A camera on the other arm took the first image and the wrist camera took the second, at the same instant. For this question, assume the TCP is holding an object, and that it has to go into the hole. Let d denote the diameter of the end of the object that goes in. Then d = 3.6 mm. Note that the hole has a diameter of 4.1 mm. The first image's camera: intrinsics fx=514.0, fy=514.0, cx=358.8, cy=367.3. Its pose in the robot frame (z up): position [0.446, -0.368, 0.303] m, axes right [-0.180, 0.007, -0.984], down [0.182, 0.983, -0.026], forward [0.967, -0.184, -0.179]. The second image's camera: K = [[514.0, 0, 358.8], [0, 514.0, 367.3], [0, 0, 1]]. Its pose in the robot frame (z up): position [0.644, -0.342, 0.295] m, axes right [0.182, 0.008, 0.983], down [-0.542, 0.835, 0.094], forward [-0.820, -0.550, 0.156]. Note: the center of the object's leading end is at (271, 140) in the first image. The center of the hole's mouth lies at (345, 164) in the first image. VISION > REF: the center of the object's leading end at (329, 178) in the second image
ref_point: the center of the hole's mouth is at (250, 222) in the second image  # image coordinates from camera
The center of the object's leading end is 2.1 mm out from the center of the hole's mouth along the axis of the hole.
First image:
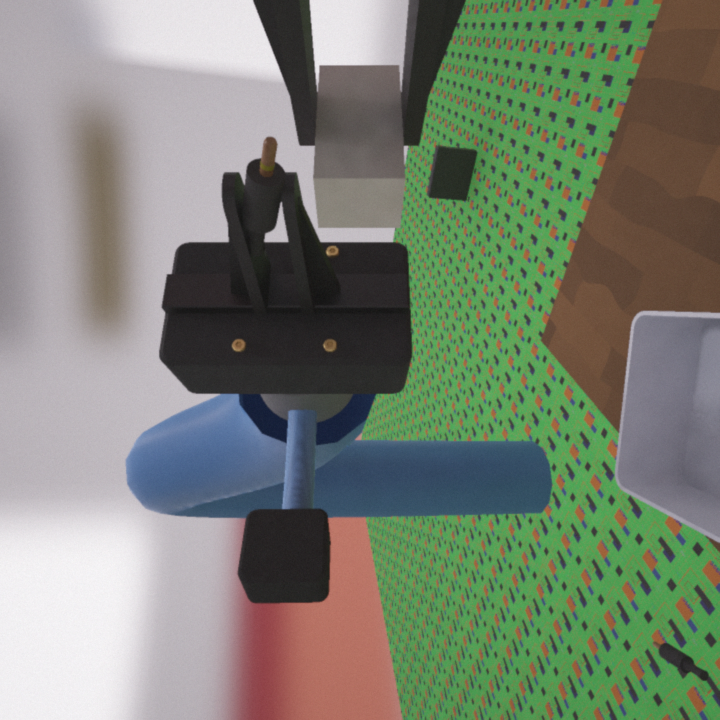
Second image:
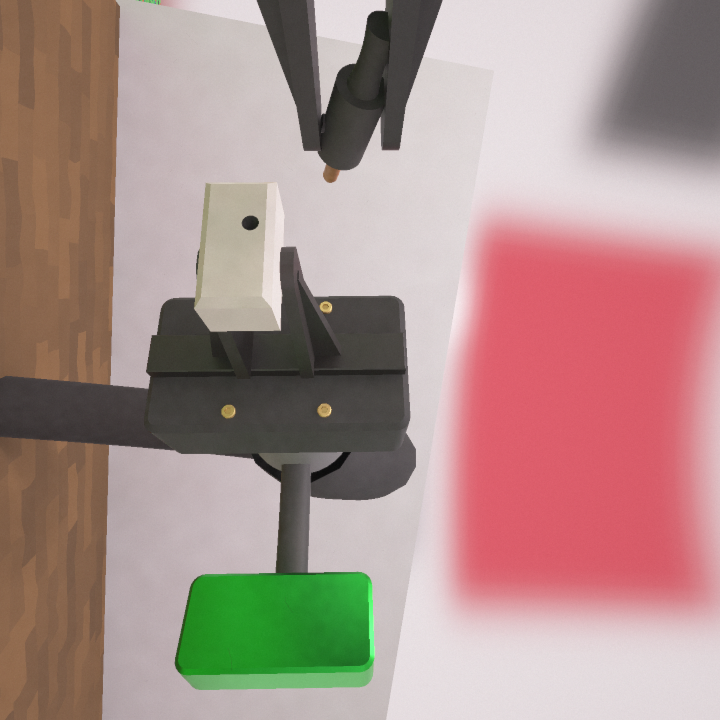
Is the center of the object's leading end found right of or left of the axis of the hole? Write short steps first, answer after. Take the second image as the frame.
Tip at (329, 178), hole at (250, 222)
Gap along the axis ≈ 2.1 mm
Pushed straight in, it lands at (329, 183)
Its miss has a component of 85.5 px right
Scale that way ≈ 4.13 px/mm
Offset = 85.5 / 4.13 = 20.7 mm
=> Right
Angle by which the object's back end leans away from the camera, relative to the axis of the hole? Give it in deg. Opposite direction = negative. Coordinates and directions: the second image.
-5
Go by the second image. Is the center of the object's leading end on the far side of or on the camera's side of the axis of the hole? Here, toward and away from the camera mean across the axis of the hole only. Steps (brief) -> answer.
The second image: tip at (329, 178), hole at (250, 222)
The first image: tip at (271, 140), hole at (345, 164)
Let g be the gap along the axis, d the offset away from the second image's camera, and s the offset to the right in the second image
s ≈ 20.7 mm
In the second image it looks 4.6 mm out along the axis: 0.57 g + 0.81 d - 0.11 s = 4.6
In the first image it looks -6.1 mm out along the axis: 0.74 g - 0.65 d - 0.15 s = -6.1
Solving: g = 2.1 mm, d = 7.0 mm
=> Far side
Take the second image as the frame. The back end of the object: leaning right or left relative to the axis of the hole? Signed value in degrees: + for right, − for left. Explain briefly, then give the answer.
Tip at (329, 178)
30 mm back along its center line: (364, 81)
If it were straight, that would be at (321, 72)
The difference has a component of 41.0 px right
At about 5.29 px/mm, that's 41.0 / 5.29 = 7.8 mm
Its back end leans asin(7.8 / 30) = 15° that way, so its tip points left
=> 15
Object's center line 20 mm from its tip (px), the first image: (262, 198)
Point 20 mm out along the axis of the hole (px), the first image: (347, 222)
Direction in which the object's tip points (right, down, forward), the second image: [-0.28, 0.26, 0.92]
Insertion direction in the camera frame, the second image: [-0.01, 0.30, 0.95]
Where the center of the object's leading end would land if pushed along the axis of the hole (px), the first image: (269, 132)
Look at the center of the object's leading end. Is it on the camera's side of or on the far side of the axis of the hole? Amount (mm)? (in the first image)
13.1 mm to the far side
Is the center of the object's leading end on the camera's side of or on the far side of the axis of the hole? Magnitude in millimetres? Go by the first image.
13.1 mm to the far side
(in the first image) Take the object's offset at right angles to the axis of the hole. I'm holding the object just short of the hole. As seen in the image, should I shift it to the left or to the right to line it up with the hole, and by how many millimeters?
To the right, 17.5 mm
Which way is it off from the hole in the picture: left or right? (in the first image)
Left
